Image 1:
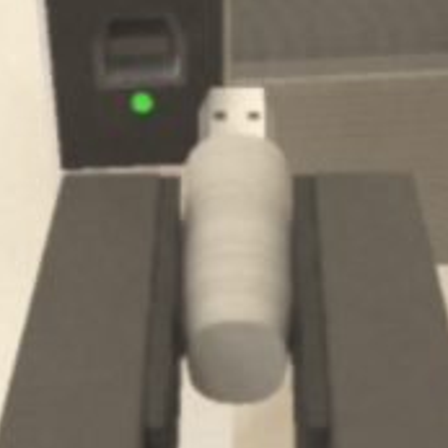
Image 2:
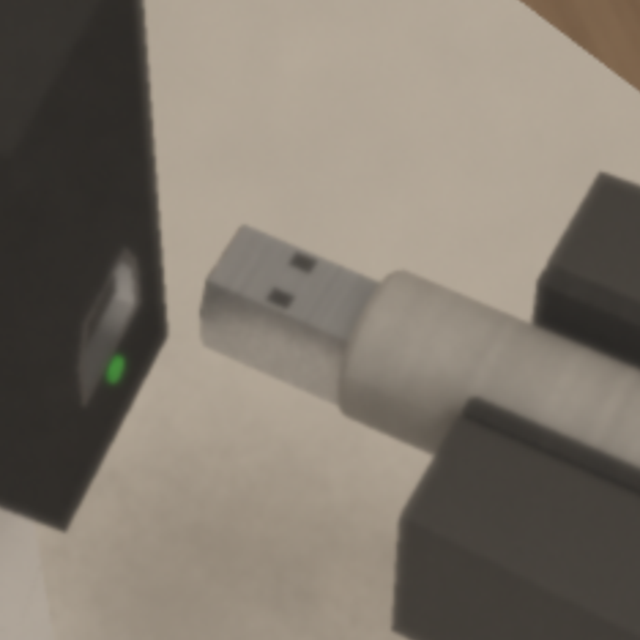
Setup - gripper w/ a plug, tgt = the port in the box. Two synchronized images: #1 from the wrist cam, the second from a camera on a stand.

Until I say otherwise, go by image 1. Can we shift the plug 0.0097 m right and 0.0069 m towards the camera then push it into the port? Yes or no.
No. That move goes the wrong way. Tilt the plug's rear end 5° right, pivoting on its leading end. Move the plug 0.0097 m left and 0.0069 m towards the camera. Then guide it straight in.
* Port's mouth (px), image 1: [139, 49]
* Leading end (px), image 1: [236, 115]
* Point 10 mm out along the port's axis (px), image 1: [142, 98]
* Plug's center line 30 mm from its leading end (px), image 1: [236, 293]
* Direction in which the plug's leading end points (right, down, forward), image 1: [0.02, -0.63, 0.78]
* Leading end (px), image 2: [224, 278]
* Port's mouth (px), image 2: [107, 320]
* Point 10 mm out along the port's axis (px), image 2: [236, 365]
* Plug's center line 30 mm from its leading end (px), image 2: [593, 439]
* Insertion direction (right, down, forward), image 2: [-0.91, -0.33, 0.27]
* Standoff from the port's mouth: 0.0045 m
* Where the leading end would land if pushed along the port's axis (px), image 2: [168, 259]
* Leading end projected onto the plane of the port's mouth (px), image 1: [233, 93]

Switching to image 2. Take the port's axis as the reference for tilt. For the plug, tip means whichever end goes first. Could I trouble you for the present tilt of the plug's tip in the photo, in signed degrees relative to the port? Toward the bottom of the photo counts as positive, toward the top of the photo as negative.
-4°
